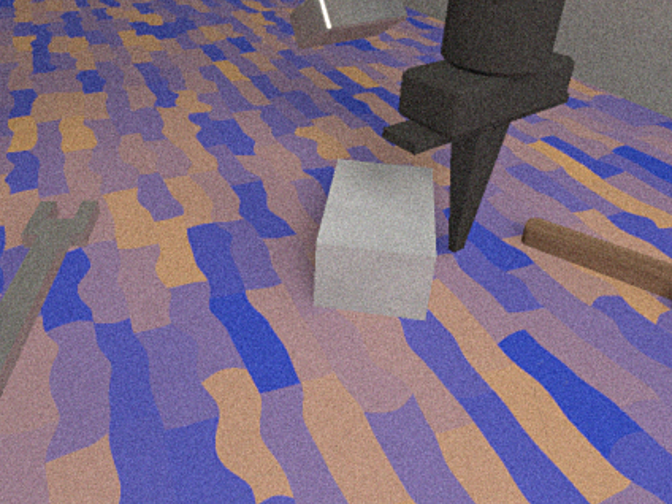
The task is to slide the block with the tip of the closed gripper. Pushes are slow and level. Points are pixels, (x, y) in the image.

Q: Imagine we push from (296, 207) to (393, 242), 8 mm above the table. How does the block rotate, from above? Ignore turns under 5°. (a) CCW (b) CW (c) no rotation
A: b

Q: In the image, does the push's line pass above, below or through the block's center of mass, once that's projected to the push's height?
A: Above it

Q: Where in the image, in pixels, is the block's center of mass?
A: (377, 232)

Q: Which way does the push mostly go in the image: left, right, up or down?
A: right
